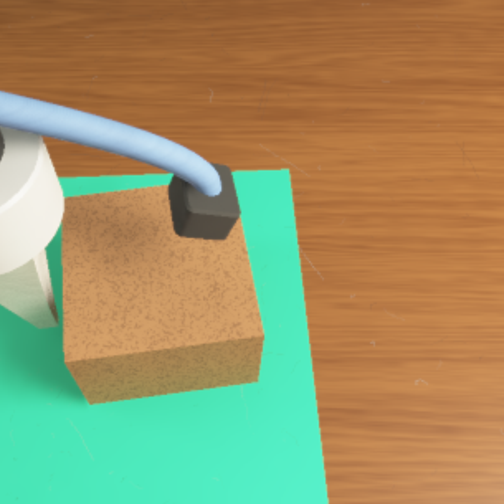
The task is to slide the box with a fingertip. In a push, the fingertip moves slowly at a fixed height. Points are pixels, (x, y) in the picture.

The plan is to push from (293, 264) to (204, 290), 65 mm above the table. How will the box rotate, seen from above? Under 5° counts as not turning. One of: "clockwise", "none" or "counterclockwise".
clockwise
